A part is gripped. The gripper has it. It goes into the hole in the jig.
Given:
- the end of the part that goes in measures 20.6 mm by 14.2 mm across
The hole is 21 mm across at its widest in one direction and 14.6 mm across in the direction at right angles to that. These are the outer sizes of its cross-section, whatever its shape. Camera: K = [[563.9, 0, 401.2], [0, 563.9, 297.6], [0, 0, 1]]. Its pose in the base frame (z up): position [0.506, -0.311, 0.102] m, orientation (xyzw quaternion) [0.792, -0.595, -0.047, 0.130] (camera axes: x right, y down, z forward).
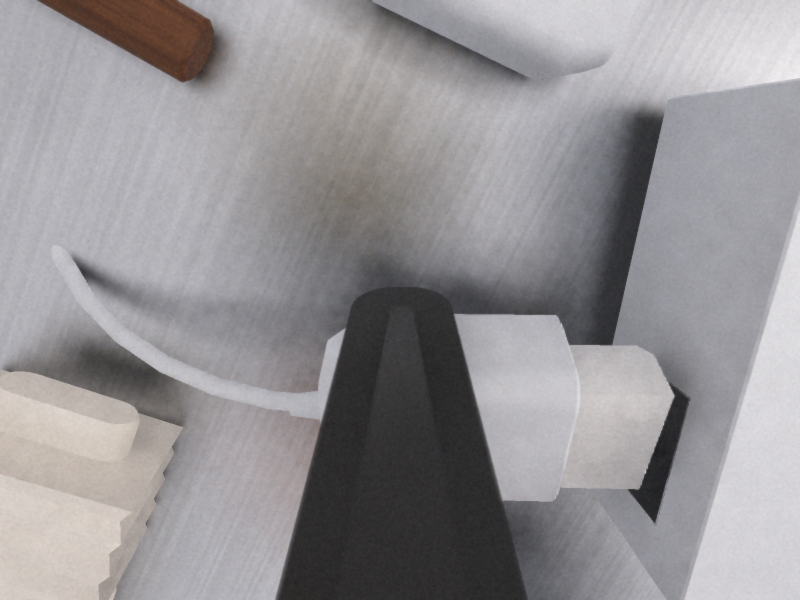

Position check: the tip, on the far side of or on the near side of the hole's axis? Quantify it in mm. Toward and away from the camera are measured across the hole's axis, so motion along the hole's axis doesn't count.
near side, 3.0 mm

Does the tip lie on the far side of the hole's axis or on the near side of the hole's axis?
near side

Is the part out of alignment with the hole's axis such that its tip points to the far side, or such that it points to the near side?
near side

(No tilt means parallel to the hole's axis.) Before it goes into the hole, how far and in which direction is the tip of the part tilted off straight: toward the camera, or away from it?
9° toward the camera

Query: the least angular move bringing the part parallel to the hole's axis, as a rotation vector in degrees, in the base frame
[7, 1, -7]

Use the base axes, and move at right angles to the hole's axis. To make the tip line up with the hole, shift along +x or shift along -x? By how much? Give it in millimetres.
-x, 5.2 mm

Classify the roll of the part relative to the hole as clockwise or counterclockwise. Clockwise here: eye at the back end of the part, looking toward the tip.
clockwise

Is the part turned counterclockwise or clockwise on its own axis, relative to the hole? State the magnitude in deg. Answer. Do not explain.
clockwise, 21°

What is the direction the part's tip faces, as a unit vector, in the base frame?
[0.29, -0.95, 0.11]

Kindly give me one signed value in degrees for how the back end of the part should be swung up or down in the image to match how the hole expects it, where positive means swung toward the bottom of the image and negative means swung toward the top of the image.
-3°

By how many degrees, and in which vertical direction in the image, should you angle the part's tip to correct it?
3° down
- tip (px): (641, 410)
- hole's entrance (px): (647, 438)
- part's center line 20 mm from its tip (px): (513, 408)
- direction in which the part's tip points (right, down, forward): [1.00, 0.01, -0.03]
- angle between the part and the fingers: 92°
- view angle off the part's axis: 69°
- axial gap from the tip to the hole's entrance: 2.6 mm
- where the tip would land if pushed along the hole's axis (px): (657, 411)
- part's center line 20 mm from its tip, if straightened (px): (518, 400)
